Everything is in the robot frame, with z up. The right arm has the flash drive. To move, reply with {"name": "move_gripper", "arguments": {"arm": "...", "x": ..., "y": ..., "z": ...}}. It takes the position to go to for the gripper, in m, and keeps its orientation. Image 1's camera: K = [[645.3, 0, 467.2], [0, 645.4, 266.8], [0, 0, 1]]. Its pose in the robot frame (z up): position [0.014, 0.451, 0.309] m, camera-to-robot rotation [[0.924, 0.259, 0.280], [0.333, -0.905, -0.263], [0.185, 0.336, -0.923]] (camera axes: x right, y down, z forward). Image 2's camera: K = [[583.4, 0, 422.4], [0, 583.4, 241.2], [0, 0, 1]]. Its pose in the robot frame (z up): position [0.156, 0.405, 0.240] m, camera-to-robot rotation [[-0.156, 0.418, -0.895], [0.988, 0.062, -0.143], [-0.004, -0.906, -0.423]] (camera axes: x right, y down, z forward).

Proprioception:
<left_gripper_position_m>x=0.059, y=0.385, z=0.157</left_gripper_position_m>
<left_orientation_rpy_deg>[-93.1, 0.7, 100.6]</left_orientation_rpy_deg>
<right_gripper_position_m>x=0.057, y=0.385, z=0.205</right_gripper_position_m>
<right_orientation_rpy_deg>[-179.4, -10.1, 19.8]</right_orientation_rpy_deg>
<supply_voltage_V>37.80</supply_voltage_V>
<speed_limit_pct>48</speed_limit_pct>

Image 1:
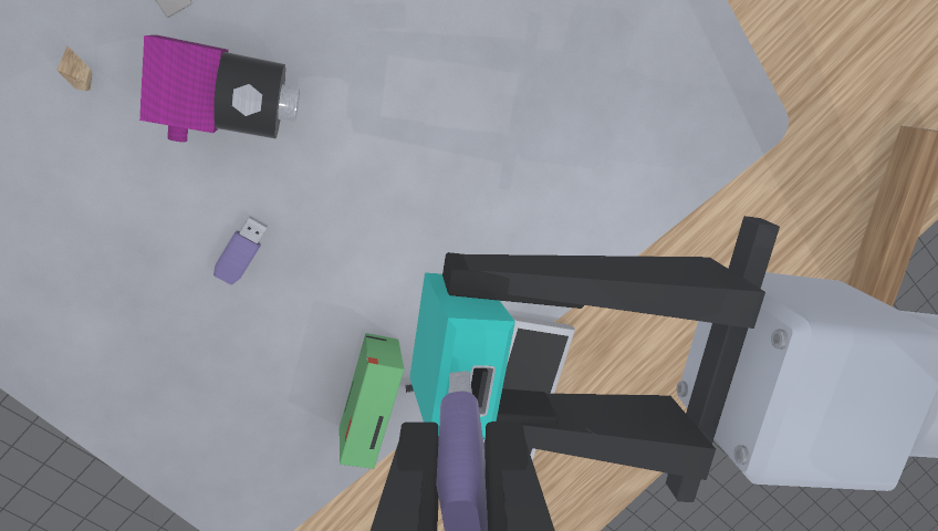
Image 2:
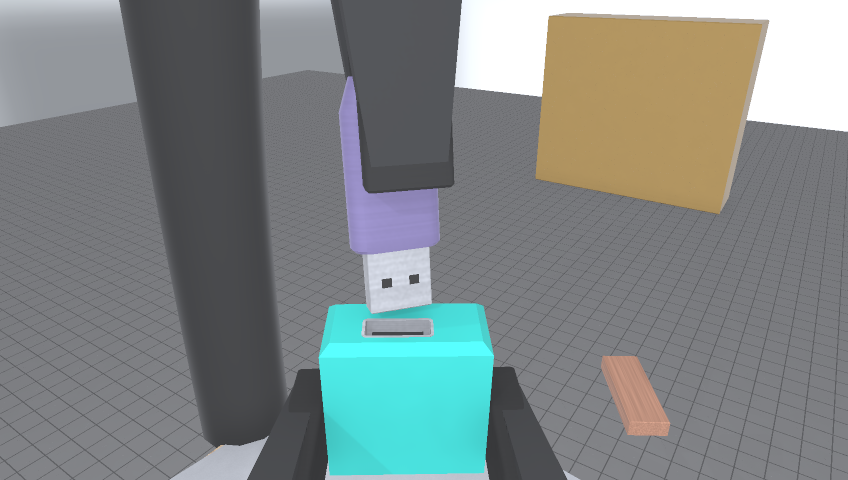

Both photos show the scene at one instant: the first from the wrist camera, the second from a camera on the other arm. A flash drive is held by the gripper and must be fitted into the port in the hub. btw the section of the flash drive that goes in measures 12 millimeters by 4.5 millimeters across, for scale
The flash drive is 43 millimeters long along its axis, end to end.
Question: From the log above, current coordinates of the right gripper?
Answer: x=0.057, y=0.385, z=0.205
